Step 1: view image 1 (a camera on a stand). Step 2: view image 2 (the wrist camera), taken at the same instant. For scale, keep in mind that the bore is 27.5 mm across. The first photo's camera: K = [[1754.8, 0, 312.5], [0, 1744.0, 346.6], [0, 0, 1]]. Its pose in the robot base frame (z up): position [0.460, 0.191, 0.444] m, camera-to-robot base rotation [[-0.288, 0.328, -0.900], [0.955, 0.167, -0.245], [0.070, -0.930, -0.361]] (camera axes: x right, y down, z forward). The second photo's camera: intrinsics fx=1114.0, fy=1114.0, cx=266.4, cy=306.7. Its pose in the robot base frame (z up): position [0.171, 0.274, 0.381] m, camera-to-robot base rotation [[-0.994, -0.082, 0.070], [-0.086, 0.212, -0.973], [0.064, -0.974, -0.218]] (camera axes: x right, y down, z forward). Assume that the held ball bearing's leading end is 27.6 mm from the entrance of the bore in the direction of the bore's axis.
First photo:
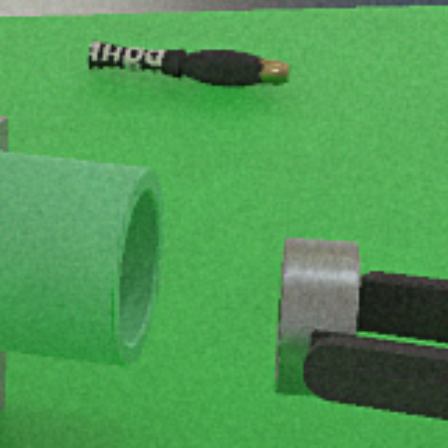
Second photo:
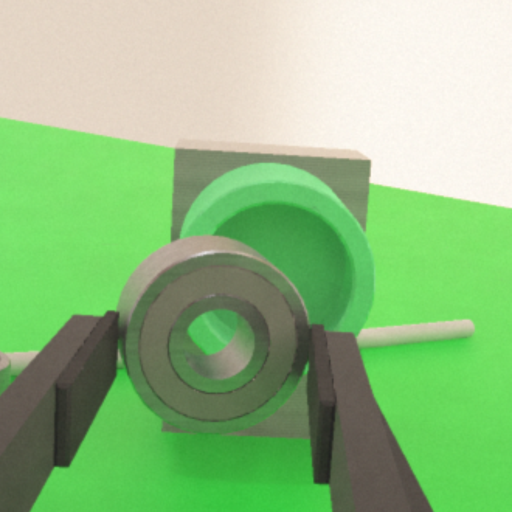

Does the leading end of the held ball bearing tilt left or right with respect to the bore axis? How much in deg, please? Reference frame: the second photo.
Left, 11°
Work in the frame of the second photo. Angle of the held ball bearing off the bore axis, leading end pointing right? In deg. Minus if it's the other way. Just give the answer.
-11
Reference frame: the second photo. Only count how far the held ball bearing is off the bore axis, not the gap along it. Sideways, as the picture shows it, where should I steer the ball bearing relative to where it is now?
Further right
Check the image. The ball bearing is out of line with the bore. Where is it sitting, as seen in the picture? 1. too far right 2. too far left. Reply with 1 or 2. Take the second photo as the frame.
2
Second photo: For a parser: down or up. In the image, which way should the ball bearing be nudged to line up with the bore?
up
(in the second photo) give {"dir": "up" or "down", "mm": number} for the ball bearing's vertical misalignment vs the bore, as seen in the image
{"dir": "down", "mm": 0.6}
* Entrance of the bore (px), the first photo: [140, 267]
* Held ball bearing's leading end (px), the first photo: [279, 315]
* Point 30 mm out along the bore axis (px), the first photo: [306, 287]
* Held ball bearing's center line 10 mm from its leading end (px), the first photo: [338, 319]
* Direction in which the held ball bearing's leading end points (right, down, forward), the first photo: [-1.00, -0.06, -0.05]
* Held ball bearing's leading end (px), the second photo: [204, 323]
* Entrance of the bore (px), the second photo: [274, 282]
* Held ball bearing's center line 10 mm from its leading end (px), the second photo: [216, 340]
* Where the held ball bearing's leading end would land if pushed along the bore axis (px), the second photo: [206, 286]
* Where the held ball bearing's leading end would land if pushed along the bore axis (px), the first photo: [122, 296]
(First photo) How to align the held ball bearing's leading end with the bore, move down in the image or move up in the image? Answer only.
Up
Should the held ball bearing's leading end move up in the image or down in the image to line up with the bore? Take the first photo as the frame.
Up
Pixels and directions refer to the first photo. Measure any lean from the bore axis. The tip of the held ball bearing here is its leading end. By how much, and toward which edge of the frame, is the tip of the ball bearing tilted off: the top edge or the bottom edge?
3° toward the bottom edge
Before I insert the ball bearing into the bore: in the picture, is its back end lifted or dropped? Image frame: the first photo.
Lifted
